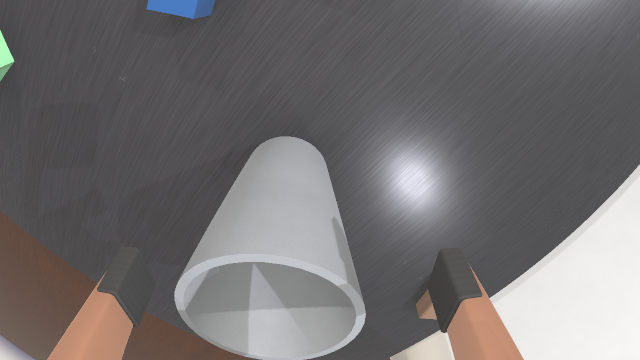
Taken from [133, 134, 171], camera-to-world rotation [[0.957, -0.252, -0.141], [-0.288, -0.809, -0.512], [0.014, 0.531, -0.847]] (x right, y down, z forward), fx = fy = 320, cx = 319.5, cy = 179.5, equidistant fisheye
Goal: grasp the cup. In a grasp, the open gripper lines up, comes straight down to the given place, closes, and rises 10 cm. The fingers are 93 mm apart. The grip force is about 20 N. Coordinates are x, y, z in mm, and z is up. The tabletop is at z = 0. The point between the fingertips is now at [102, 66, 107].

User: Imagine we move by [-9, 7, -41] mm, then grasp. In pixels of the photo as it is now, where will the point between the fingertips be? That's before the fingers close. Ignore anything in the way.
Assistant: [266, 189]

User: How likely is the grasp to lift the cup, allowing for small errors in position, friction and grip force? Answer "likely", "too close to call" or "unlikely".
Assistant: unlikely

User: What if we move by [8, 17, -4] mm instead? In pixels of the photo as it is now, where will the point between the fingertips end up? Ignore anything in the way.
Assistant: [292, 218]

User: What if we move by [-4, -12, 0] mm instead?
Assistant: [285, 297]
